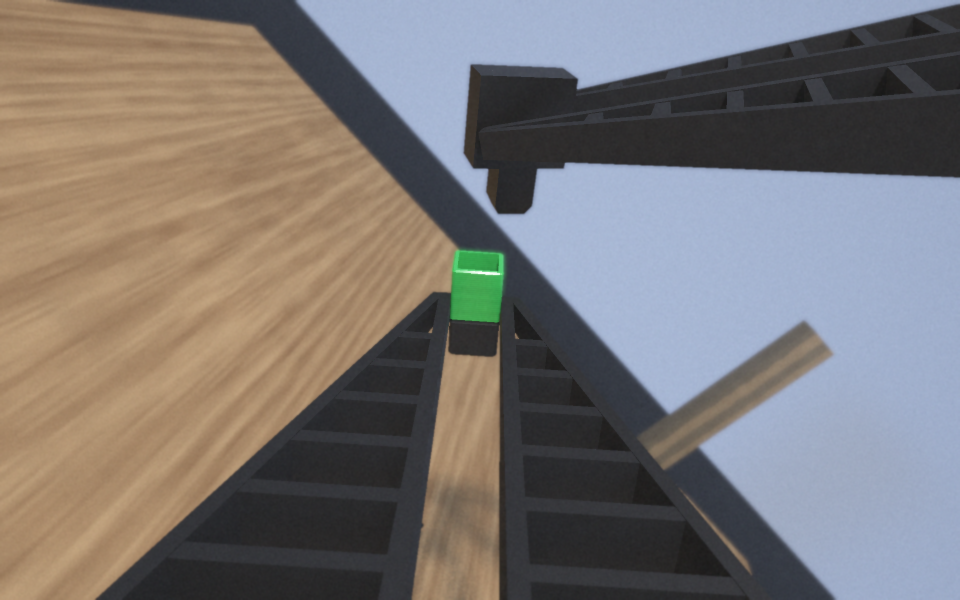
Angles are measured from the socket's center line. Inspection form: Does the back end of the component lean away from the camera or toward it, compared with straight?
The back end leans 3° toward the camera.
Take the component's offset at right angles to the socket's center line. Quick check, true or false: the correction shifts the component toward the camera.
True
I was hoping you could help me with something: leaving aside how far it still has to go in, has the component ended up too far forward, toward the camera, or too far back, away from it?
back
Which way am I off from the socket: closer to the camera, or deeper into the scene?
Deeper into the scene.
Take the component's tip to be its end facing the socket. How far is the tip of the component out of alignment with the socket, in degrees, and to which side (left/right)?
2 degrees, left
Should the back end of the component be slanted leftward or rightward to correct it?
It should be slanted leftward.
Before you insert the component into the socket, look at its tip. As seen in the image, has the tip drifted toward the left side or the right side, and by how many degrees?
The left side, 2 degrees
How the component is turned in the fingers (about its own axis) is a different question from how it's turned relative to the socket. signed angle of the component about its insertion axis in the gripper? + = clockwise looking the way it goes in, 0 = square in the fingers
-31°
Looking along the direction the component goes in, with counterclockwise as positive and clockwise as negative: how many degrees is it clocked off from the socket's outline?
15°
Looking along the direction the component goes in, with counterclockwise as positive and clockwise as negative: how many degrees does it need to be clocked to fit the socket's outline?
-15°
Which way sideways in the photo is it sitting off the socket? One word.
right
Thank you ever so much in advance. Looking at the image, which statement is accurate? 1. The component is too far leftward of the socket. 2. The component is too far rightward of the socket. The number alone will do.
2
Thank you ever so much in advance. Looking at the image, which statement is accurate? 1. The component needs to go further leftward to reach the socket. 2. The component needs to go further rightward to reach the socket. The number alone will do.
1
